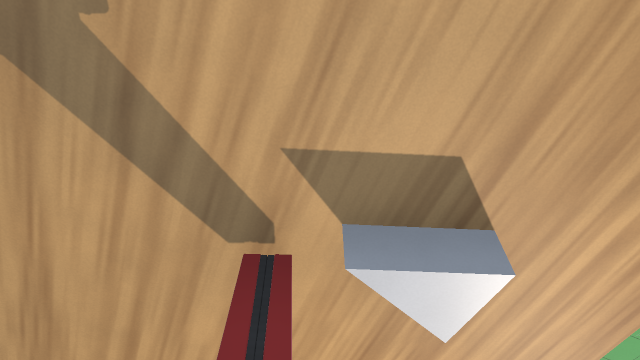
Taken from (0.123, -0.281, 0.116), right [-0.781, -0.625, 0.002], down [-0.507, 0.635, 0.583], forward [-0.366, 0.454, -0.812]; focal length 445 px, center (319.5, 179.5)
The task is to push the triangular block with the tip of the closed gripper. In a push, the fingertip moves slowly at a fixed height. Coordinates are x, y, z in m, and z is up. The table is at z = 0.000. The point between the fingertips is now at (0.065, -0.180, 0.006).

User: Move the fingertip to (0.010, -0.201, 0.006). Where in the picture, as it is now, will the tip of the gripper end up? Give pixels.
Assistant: (422, 295)

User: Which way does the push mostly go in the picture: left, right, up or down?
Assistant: right

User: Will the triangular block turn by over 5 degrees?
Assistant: Yes
